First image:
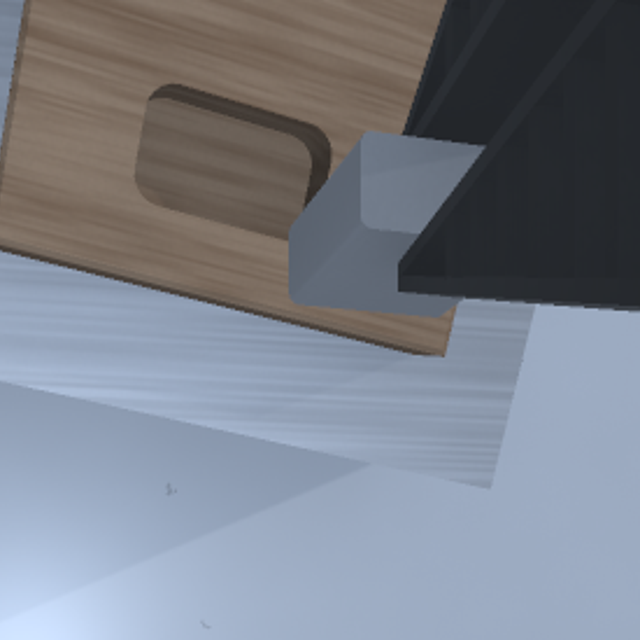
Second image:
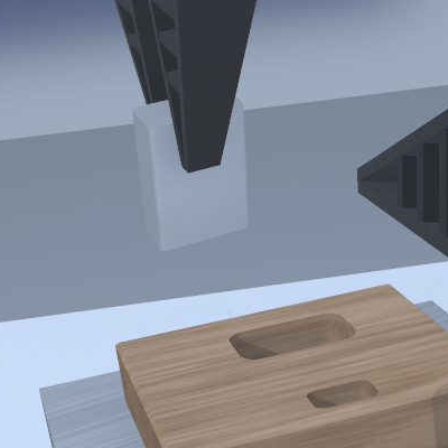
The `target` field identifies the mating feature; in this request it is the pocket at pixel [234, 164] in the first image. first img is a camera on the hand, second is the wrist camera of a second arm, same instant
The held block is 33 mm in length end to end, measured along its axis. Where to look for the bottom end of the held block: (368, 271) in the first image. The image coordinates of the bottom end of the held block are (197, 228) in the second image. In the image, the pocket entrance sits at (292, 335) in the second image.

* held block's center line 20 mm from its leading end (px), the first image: (416, 224)
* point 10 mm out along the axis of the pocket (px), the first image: (247, 157)
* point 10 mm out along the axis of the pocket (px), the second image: (288, 298)
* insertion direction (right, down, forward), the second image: [0.09, 0.90, 0.42]
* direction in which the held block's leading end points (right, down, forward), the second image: [0.00, 0.78, 0.62]
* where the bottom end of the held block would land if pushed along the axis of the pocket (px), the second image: (212, 331)
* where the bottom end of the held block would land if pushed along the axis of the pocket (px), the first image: (320, 277)

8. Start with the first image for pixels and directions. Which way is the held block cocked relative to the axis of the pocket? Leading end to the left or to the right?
left

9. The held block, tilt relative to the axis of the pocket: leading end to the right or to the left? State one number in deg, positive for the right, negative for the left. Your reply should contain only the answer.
-3

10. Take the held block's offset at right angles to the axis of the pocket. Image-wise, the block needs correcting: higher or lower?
Higher

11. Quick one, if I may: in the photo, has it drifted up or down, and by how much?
Down, 16.8 mm

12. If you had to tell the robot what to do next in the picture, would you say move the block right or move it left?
I'd say move it left.

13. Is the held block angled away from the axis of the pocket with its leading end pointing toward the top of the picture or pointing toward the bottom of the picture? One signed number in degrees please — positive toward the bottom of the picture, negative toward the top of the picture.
15

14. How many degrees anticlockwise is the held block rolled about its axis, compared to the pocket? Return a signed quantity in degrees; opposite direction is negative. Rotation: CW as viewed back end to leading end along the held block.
9

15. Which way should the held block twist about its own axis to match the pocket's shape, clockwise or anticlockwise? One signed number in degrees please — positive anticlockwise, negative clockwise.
-9

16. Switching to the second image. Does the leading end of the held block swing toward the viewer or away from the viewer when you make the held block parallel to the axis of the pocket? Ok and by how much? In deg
toward, 14°
